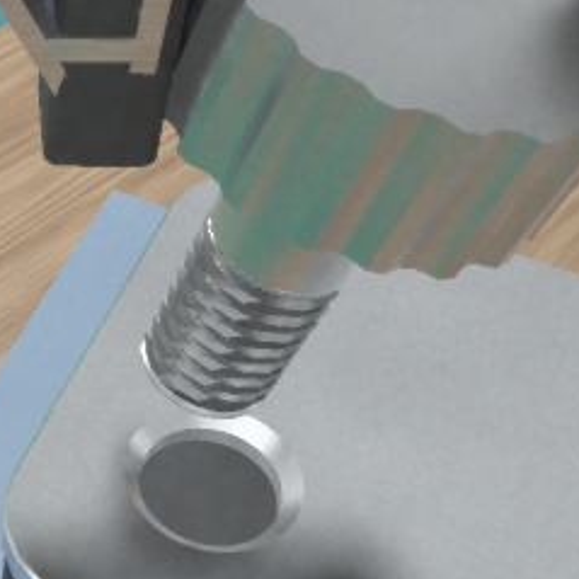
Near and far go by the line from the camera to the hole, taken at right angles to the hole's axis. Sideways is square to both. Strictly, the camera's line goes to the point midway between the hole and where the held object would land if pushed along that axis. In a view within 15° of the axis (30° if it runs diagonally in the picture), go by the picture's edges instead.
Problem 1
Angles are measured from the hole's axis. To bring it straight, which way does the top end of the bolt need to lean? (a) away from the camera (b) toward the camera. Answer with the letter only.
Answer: b
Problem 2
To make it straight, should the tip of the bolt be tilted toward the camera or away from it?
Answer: The tip should be tilted 5° away from the camera.
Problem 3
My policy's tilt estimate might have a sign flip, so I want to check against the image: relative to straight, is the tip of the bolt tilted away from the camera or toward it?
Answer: The tip is tilted toward the camera.
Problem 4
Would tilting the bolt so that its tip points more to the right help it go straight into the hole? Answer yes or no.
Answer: yes
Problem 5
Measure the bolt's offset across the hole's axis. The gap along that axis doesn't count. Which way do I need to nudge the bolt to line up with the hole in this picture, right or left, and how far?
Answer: Right, 4.7 mm
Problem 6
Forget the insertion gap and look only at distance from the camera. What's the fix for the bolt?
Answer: Move it toward the camera.
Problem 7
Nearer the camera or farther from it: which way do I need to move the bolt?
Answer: Nearer the camera.
